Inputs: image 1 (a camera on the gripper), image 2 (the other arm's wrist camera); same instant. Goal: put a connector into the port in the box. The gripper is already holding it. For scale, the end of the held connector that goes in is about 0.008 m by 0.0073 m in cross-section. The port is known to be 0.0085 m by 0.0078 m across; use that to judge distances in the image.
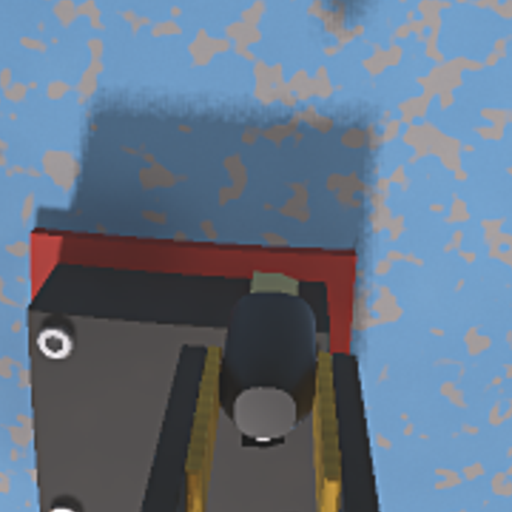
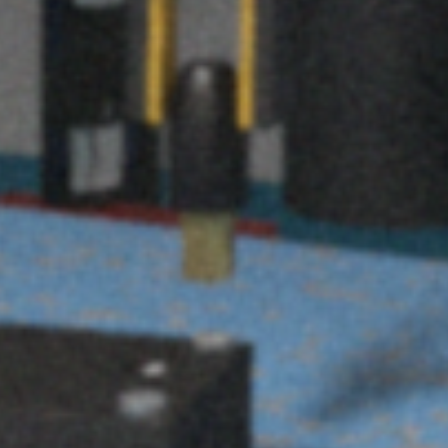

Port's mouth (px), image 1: [263, 428]
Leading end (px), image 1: [274, 294]
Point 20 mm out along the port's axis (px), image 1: [260, 489]
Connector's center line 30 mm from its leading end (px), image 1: [266, 391]
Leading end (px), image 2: [210, 276]
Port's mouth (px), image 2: [153, 365]
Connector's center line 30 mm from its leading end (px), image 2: [208, 97]
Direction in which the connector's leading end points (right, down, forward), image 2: [0.02, 0.97, 0.25]
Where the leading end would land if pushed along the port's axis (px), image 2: [209, 322]
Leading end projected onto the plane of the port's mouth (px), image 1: [275, 276]

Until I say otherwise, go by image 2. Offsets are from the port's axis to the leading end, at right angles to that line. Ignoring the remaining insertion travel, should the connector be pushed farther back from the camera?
No.

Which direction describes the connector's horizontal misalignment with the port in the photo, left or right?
Right

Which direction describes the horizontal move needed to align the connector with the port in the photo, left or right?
Left

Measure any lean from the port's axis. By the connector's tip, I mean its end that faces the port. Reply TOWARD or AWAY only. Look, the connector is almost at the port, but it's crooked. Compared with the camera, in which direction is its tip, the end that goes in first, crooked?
AWAY

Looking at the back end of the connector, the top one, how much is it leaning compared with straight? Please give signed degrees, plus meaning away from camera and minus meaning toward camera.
-3°

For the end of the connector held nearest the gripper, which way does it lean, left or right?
left

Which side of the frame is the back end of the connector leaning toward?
Left
